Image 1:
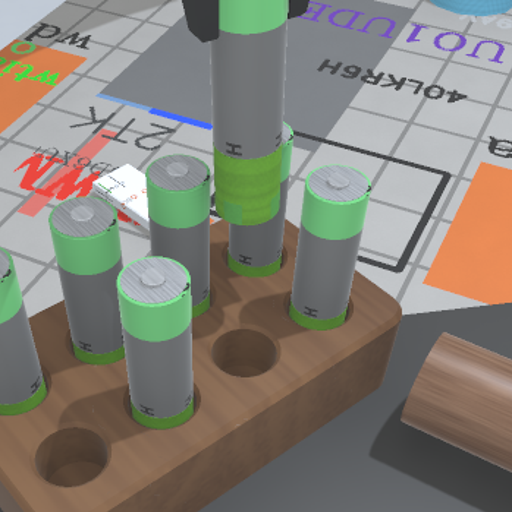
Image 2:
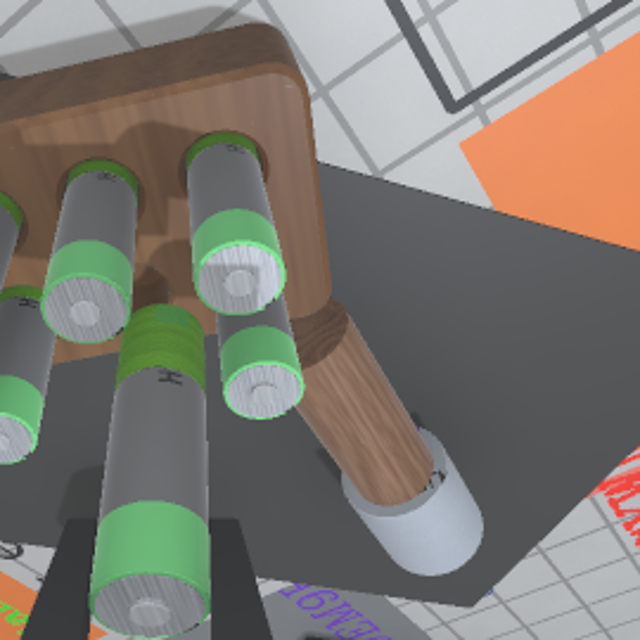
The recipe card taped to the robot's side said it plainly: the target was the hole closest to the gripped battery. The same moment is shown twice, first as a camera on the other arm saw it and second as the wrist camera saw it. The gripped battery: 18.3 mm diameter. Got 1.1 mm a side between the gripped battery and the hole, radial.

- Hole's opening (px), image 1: (244, 349)
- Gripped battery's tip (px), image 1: (247, 206)
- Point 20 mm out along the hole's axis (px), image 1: (247, 302)
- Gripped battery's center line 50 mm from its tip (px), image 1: (247, 26)
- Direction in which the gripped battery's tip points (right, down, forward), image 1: [0.04, 0.61, 0.79]
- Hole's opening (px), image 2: (133, 295)
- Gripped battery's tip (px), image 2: (163, 335)
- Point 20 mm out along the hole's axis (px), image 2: (131, 341)
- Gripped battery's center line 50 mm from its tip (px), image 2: (153, 523)
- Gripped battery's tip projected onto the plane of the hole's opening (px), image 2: (162, 242)
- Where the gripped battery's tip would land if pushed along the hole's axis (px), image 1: (242, 305)

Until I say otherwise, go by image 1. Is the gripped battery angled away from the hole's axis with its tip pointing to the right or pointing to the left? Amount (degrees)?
Right, 2°

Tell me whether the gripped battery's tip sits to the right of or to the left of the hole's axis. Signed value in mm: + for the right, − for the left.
-1.5

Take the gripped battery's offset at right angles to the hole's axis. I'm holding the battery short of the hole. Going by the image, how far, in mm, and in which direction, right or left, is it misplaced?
1.5 mm, left

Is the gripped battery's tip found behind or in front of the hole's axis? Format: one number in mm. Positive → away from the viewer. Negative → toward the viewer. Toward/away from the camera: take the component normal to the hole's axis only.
19.5

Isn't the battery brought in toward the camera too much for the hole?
No

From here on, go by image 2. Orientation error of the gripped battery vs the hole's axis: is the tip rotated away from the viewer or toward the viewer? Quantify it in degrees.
Away, 1°
